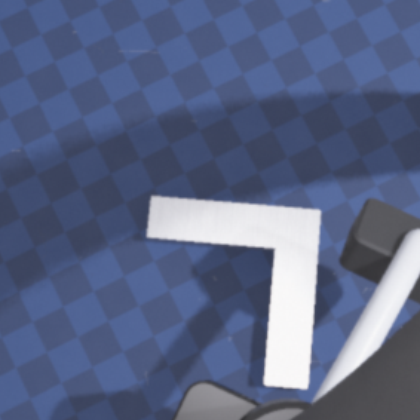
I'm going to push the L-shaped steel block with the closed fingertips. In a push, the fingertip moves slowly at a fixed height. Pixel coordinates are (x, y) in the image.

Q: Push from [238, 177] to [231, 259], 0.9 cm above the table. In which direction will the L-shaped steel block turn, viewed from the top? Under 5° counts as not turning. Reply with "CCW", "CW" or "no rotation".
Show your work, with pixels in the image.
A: In the image, it goes mostly down.
The center of mass is at [259, 266].
The push's line passes left of the center of mass.
Pushing down, left of the center of mass, turns it counterclockwise.
Answer: CCW
